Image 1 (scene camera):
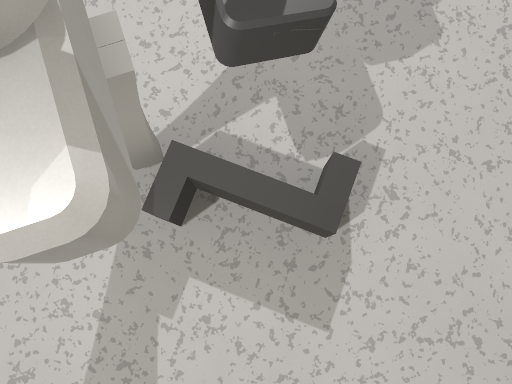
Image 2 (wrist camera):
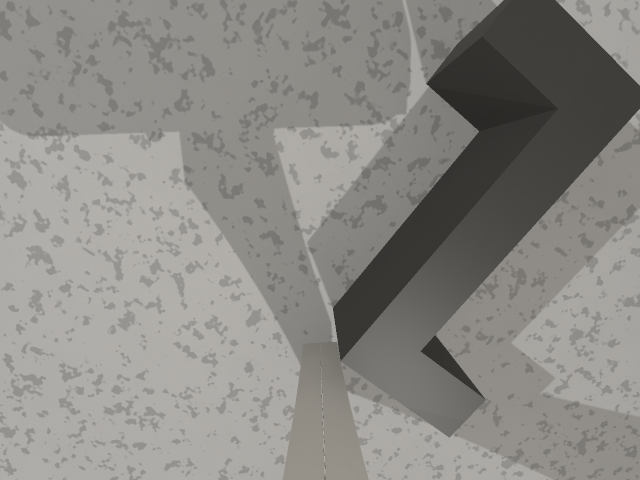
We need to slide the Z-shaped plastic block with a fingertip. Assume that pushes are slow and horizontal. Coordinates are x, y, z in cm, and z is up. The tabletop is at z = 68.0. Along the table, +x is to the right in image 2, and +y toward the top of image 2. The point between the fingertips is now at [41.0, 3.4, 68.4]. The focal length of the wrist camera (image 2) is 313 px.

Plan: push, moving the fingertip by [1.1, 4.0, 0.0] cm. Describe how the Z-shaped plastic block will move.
It slides, and turns clockwise by about 15° (seen from above).
